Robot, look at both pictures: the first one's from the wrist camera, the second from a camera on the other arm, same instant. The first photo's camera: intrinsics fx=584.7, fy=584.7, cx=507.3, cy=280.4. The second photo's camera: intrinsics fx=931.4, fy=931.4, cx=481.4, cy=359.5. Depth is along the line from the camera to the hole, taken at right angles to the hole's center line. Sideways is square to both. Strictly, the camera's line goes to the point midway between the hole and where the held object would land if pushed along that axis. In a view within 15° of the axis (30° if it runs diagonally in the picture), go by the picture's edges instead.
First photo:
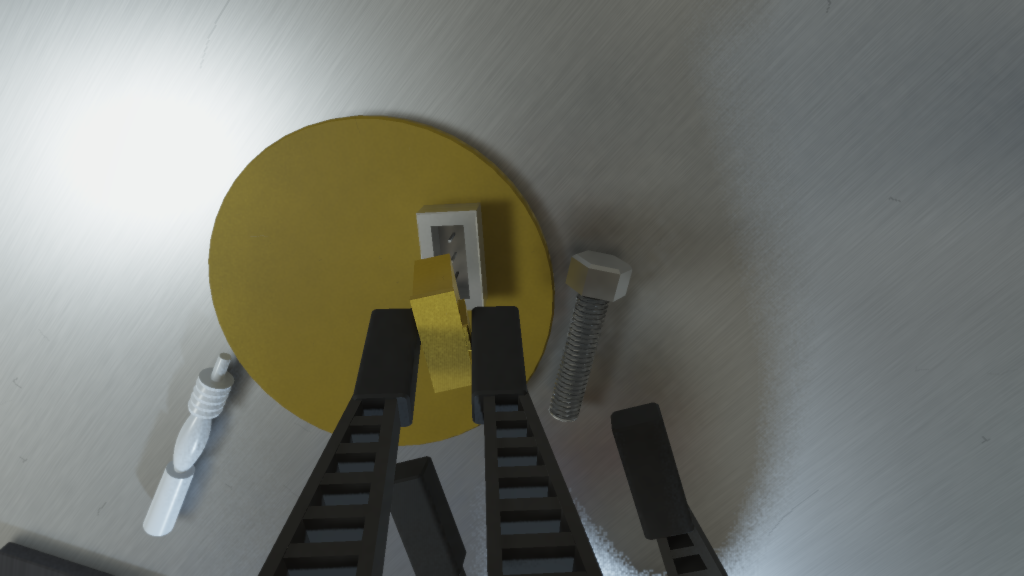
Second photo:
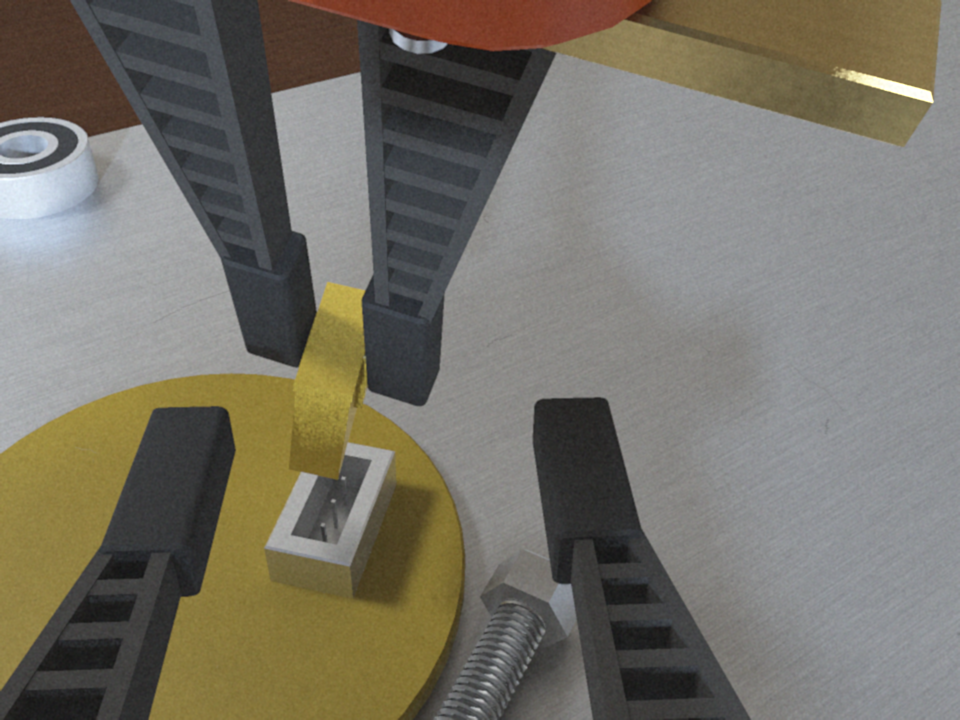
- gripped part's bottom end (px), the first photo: (441, 295)
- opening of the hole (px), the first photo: (450, 263)
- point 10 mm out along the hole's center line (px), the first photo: (444, 274)
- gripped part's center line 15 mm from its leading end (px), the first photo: (443, 323)
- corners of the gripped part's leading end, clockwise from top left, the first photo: (414, 260), (449, 252), (467, 329), (434, 336)
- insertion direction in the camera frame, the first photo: [0.07, -0.33, 0.94]
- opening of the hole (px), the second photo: (332, 496)
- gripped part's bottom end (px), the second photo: (326, 427)
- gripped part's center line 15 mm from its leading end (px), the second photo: (334, 373)
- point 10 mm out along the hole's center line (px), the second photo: (329, 461)
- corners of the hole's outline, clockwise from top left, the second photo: (329, 451), (372, 460), (336, 544), (290, 535)
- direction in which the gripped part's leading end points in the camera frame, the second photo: [-0.20, 0.65, 0.73]
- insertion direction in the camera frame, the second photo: [-0.04, 0.74, 0.67]
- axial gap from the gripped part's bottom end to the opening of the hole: 21.3 mm
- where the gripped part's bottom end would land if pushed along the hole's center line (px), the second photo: (335, 503)
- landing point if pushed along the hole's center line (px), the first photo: (454, 268)

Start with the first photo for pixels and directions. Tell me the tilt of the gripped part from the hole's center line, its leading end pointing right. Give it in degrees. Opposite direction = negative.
-11.4

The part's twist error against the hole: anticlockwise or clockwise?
The twist error is anticlockwise.

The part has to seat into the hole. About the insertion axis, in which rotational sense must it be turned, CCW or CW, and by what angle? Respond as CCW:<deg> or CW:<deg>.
CW:6.7

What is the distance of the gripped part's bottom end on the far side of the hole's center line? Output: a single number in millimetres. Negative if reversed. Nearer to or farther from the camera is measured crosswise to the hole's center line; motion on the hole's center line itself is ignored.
0.9

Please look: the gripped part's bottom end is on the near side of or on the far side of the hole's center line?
far side

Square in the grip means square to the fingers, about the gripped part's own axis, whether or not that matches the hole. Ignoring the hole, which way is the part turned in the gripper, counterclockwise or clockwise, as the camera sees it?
It's turned counterclockwise in the gripper.

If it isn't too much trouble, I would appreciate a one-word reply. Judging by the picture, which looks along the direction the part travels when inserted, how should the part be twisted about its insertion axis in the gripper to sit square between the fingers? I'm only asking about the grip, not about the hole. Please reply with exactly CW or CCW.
CW

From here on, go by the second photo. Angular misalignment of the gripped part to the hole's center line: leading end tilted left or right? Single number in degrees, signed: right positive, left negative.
-8.2

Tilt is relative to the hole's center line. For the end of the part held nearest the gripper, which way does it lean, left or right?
right
